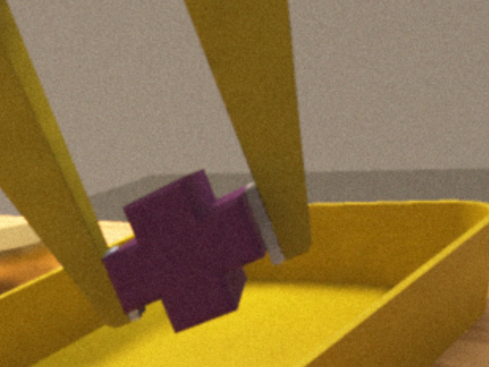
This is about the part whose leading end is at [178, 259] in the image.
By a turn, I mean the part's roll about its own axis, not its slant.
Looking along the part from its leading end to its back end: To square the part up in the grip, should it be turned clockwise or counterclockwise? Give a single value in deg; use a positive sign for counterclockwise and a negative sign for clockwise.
0

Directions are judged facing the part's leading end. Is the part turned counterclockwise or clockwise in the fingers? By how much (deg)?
0°
